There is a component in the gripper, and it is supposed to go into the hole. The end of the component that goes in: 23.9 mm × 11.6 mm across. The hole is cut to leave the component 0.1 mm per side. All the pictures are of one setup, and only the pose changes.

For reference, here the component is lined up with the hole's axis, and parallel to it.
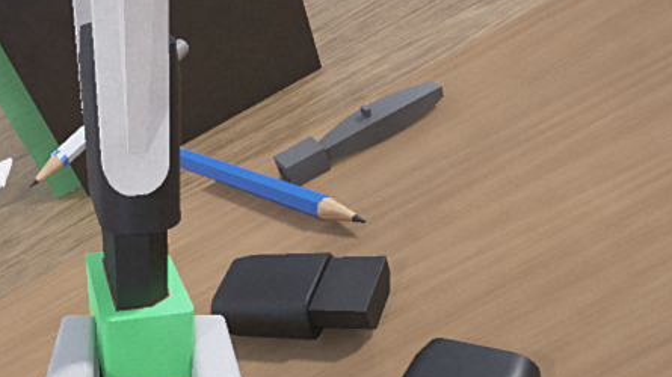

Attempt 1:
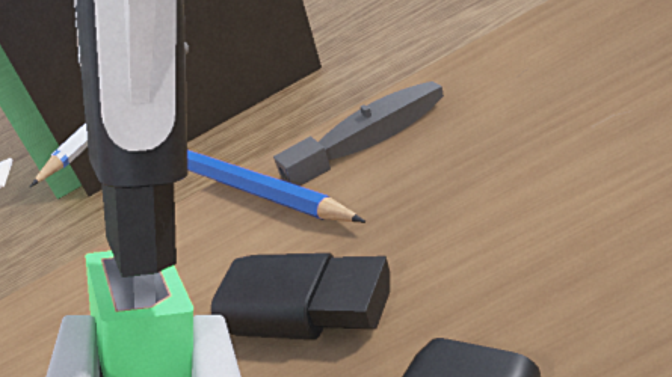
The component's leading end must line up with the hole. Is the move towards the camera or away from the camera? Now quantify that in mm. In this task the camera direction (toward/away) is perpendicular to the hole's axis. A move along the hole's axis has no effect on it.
8 mm away
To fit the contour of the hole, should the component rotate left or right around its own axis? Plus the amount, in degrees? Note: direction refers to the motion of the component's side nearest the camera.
0 degrees
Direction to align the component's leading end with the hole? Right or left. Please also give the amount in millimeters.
1 mm left
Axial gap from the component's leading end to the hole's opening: 11 mm

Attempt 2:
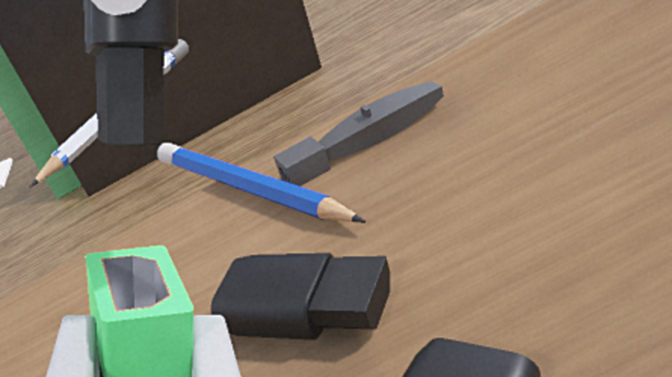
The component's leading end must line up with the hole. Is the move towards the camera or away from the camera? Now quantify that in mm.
7 mm towards
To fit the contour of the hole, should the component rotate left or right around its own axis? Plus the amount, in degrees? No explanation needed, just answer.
2 degrees right
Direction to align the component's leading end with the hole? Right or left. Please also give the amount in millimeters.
0 mm
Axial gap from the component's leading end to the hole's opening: 29 mm
